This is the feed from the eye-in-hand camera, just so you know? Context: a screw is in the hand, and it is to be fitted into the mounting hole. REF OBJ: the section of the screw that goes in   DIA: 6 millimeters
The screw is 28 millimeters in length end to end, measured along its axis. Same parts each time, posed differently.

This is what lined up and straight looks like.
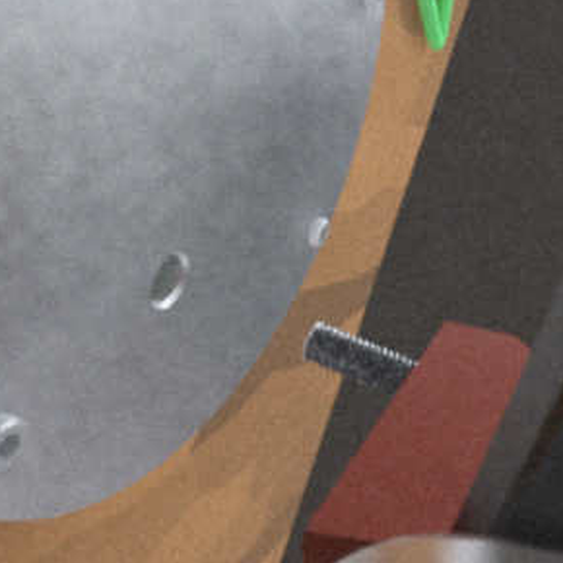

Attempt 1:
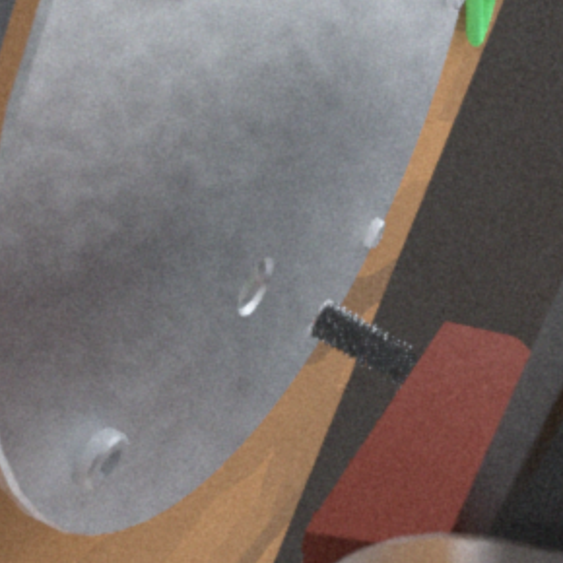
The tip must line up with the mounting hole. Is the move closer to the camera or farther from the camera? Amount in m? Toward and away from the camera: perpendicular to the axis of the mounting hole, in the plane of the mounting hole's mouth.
0.000 m
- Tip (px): (318, 316)

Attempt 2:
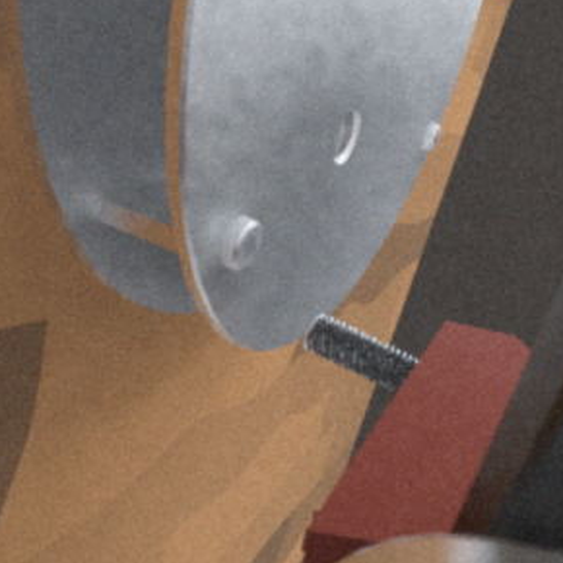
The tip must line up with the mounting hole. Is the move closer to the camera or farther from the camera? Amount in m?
Farther, 0.010 m
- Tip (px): (314, 330)

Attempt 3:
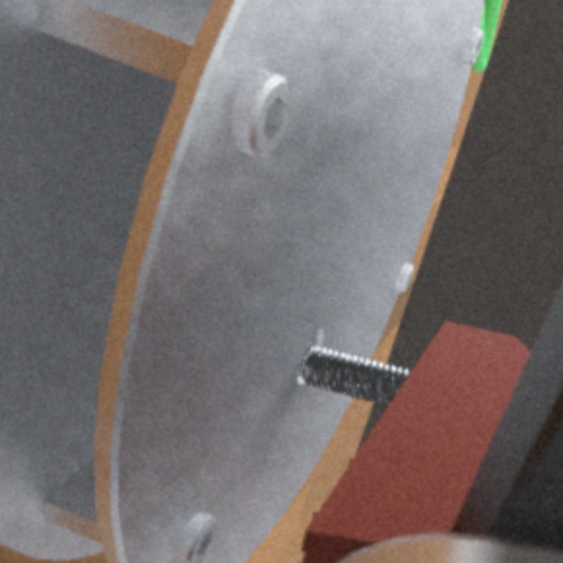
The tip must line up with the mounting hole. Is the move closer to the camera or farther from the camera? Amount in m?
Farther, 0.001 m
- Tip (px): (309, 364)

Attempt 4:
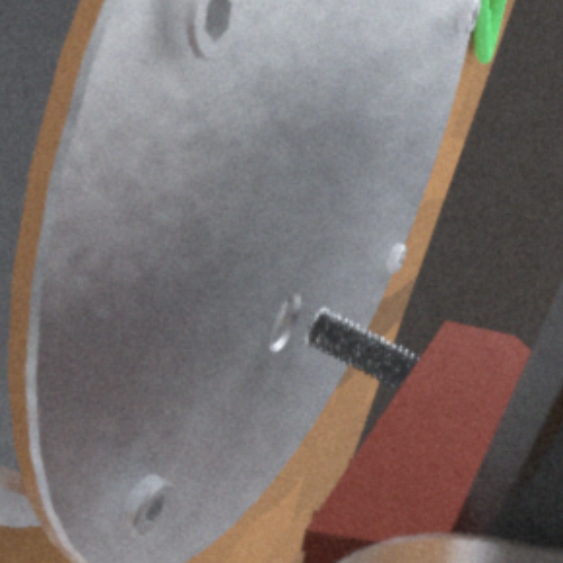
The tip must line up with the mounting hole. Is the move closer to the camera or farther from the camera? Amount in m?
Closer, 0.001 m
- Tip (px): (315, 325)

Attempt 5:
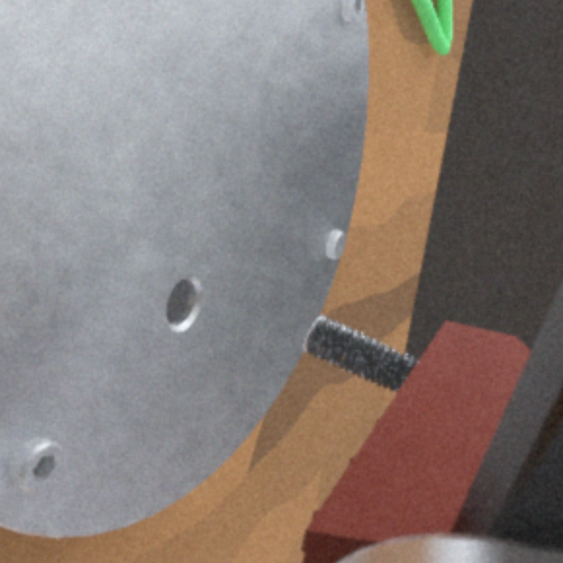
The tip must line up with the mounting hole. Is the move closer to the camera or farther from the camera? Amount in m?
Farther, 0.005 m
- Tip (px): (313, 333)

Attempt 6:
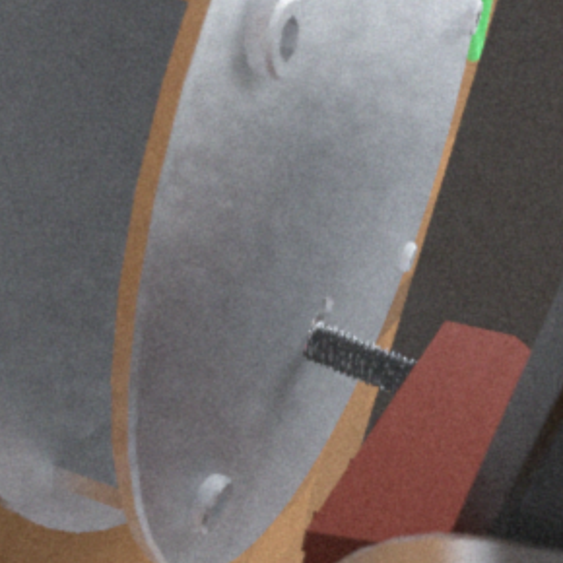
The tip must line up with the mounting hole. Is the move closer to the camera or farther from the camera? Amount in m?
Farther, 0.003 m
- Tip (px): (311, 339)

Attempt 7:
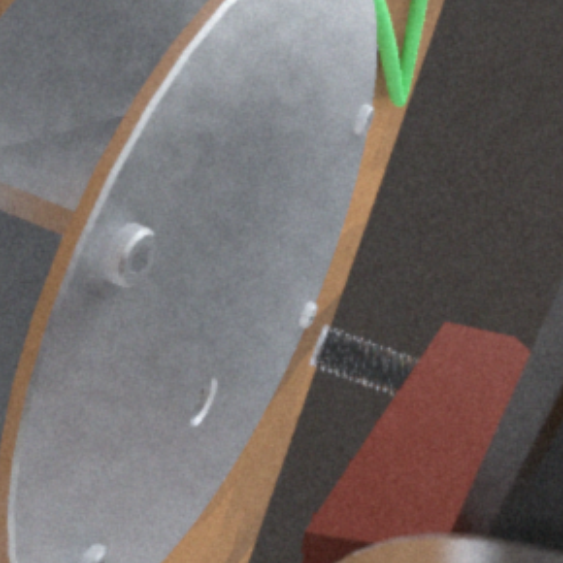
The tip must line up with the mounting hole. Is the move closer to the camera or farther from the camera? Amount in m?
Farther, 0.030 m
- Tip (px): (317, 344)
